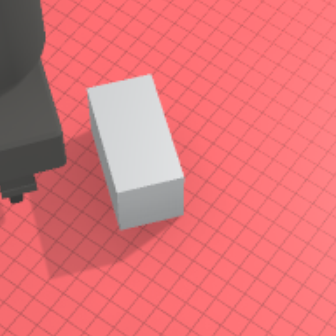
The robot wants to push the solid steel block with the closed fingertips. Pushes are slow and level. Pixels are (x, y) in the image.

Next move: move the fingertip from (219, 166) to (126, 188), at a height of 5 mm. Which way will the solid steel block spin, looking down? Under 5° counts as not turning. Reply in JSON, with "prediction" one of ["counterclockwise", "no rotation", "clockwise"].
{"prediction": "clockwise"}
